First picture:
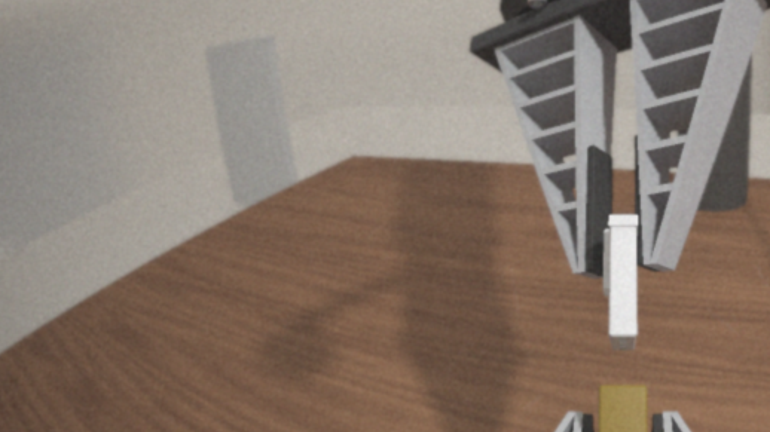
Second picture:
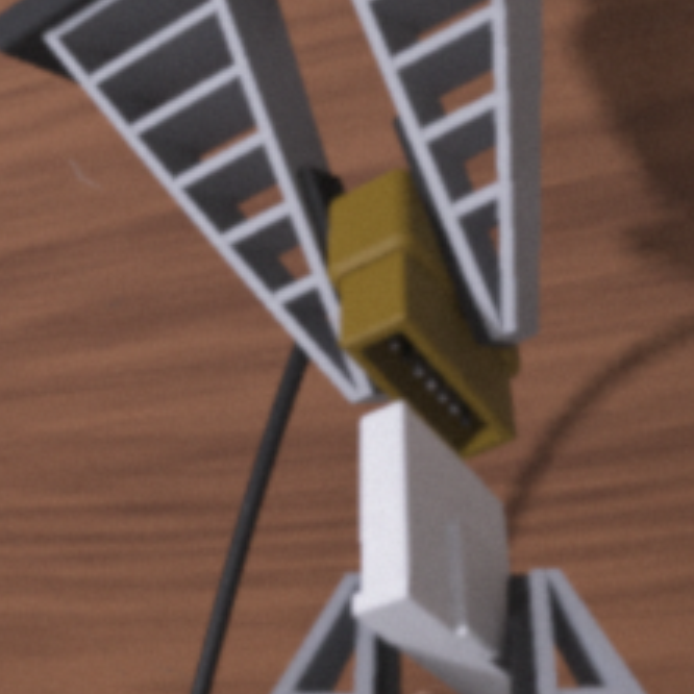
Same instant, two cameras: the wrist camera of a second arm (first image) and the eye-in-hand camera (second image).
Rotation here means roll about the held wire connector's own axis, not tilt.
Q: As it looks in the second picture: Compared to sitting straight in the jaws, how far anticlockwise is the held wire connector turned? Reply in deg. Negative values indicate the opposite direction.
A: 30
